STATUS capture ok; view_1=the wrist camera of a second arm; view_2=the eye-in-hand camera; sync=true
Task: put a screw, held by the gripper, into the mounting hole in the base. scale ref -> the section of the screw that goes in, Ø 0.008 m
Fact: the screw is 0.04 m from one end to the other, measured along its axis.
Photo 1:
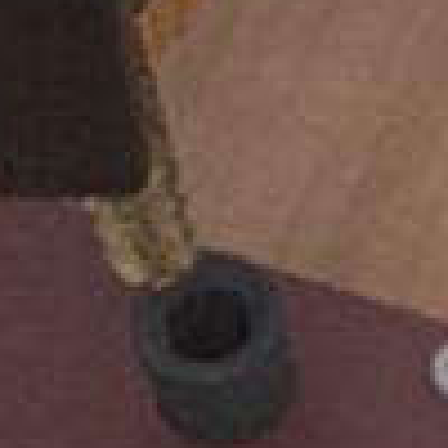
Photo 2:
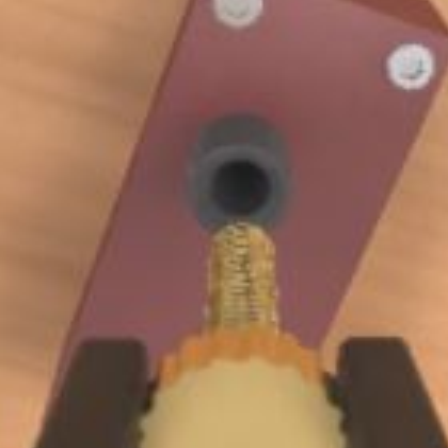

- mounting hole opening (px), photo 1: (206, 314)
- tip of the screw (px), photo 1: (154, 250)
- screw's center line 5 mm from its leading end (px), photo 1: (144, 218)
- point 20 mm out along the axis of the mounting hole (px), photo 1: (171, 187)
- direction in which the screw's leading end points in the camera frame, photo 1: [0.04, 0.46, 0.89]
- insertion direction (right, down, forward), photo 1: [0.04, 0.46, 0.89]
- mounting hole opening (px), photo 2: (240, 193)
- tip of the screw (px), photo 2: (242, 250)
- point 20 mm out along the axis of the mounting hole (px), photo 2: (239, 262)
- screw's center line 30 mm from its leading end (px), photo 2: (242, 387)
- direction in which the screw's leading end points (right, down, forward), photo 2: [-0.03, -0.33, 0.94]
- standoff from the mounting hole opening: 11.0 mm
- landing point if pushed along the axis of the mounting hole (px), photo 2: (242, 213)
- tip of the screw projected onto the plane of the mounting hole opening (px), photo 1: (174, 317)

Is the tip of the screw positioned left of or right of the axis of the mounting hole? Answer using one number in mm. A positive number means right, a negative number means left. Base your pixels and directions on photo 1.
-2.9

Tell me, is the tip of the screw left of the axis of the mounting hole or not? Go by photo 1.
yes

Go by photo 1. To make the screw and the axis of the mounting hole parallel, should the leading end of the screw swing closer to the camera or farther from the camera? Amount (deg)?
0 deg
